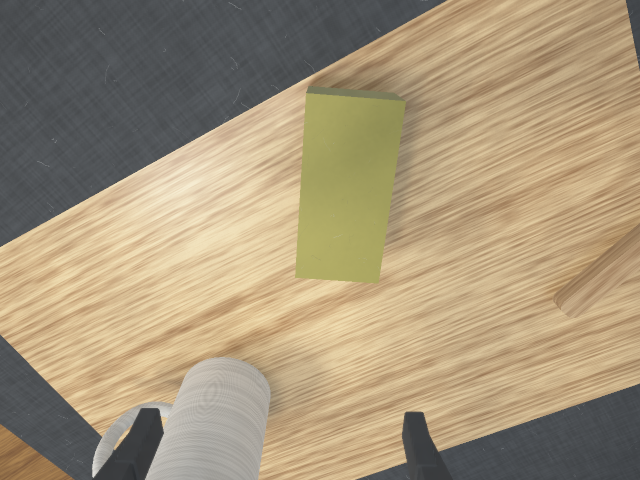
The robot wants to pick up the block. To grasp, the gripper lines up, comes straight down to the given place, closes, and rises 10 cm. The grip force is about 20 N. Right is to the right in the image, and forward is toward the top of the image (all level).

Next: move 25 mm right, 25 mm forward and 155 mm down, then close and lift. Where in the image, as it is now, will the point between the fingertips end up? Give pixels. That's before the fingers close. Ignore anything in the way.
(347, 176)

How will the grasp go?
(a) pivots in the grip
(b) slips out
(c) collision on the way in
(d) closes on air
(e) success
e
